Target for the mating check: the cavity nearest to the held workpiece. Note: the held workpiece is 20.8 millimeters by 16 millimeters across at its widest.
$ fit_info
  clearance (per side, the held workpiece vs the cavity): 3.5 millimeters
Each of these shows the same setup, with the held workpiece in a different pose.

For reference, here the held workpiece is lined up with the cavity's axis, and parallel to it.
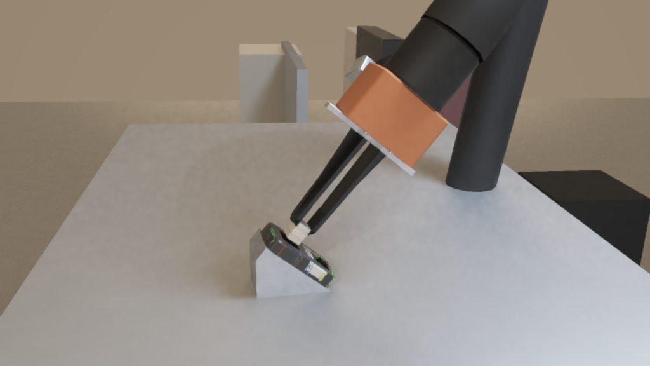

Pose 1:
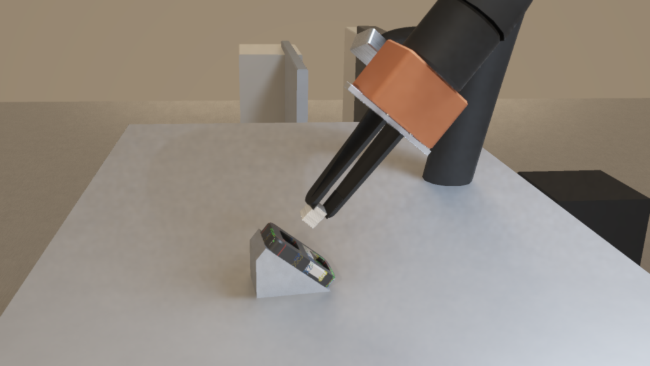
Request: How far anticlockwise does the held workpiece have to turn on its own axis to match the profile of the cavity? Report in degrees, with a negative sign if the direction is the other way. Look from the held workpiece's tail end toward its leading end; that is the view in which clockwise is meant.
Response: 1.3
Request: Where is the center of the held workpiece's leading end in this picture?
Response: (306, 220)
